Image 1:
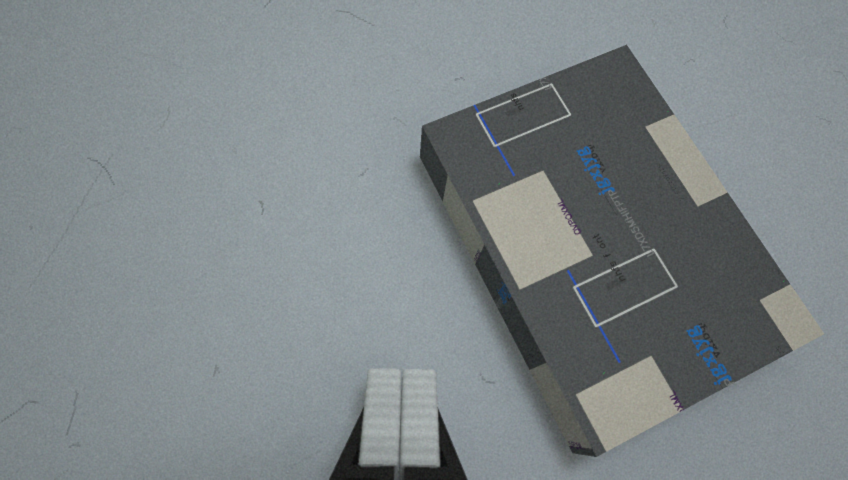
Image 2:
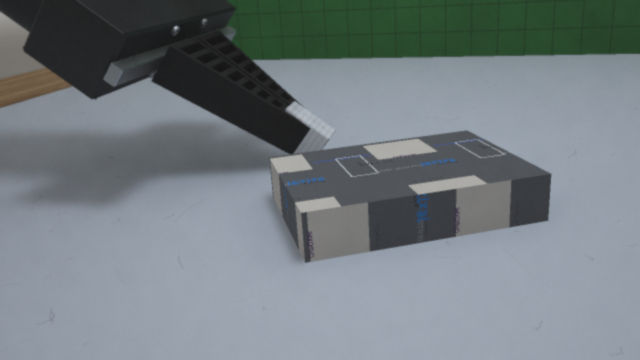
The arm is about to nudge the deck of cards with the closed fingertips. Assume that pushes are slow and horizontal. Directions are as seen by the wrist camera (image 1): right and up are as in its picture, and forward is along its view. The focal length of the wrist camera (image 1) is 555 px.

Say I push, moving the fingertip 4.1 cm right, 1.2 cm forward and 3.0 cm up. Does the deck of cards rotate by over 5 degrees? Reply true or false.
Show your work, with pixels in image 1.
The push goes from (401, 395) to (552, 275).
In image 1, it goes mostly right.
The center of mass is at (601, 236).
The push's line passes through the center of mass.
Pushing right, through the center of mass, slides it with almost no turn.
Answer: false
